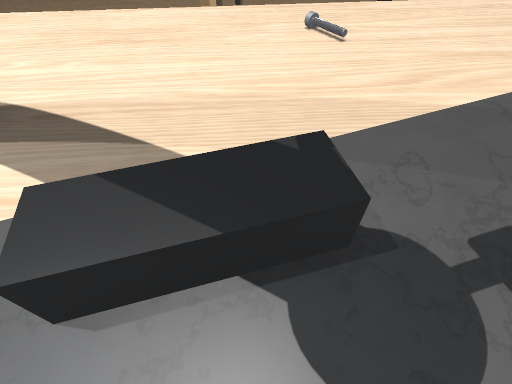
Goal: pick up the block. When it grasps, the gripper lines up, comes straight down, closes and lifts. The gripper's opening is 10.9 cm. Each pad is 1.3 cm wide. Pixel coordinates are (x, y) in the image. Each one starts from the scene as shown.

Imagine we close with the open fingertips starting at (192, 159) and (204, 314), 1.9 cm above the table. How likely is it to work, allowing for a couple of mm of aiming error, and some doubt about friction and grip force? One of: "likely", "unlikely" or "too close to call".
likely

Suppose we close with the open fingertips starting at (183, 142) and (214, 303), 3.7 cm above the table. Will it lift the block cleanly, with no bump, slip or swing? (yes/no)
yes

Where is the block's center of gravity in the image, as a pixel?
(199, 219)

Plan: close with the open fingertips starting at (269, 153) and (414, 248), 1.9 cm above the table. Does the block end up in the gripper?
No.

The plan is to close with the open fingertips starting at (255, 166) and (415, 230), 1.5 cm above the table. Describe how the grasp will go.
It slips out as the fingers close.

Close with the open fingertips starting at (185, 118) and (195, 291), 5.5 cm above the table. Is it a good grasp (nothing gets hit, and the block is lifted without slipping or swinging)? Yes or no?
No
